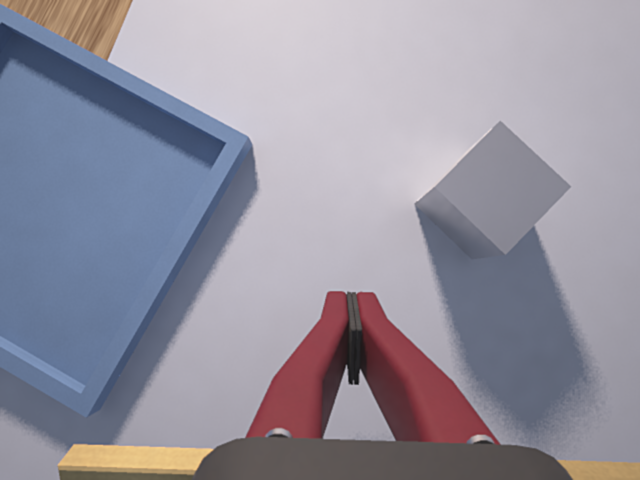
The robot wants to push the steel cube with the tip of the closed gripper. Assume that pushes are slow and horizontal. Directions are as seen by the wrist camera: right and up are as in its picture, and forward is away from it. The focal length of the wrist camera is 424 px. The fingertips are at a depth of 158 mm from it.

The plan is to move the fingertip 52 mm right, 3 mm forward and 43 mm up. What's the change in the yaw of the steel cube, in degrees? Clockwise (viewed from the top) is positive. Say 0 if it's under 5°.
0

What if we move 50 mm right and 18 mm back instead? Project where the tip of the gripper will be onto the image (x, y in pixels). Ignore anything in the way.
[506, 325]
